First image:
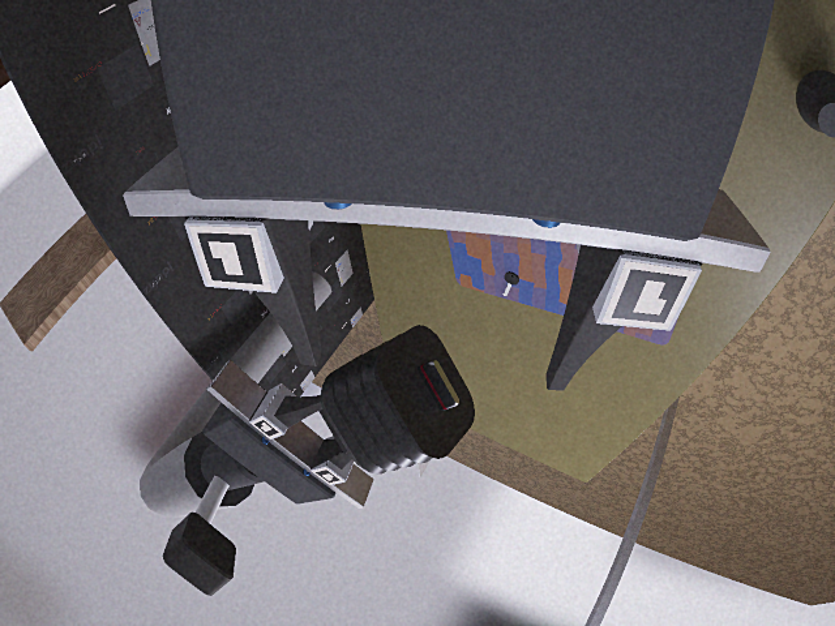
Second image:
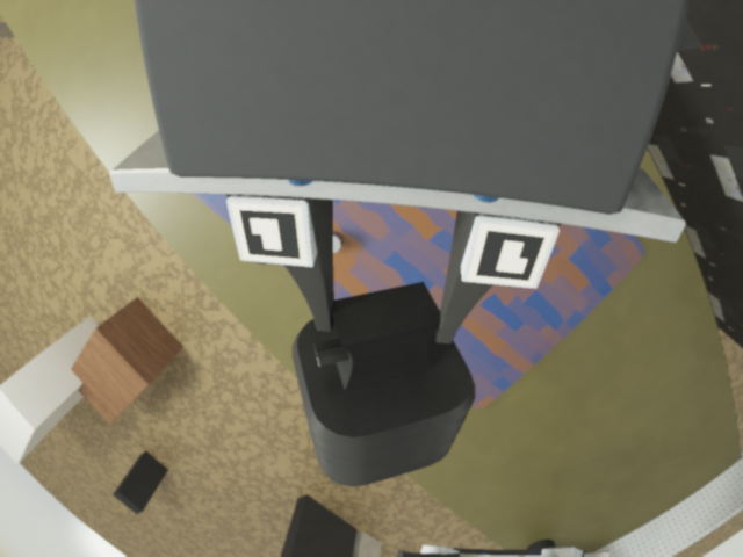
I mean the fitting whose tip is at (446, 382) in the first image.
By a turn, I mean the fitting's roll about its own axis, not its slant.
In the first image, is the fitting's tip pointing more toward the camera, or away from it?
toward
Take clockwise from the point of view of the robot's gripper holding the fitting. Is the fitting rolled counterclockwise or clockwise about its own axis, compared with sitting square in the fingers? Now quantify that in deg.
24° counterclockwise
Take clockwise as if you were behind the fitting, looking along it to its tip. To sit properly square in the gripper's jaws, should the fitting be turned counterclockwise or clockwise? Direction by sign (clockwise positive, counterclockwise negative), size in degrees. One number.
24
